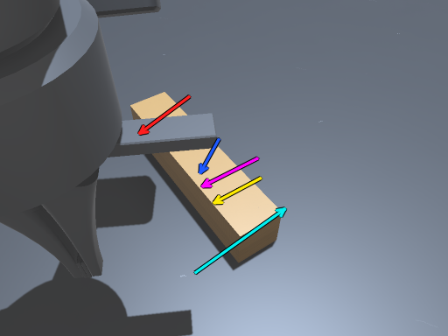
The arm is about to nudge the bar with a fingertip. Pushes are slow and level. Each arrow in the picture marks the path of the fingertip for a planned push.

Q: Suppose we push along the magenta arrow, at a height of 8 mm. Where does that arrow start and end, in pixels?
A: From (257, 158) to (202, 186)

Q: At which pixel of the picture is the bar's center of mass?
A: (197, 166)

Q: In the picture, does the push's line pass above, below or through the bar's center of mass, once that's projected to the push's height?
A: Below it

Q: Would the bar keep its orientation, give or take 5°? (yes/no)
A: no
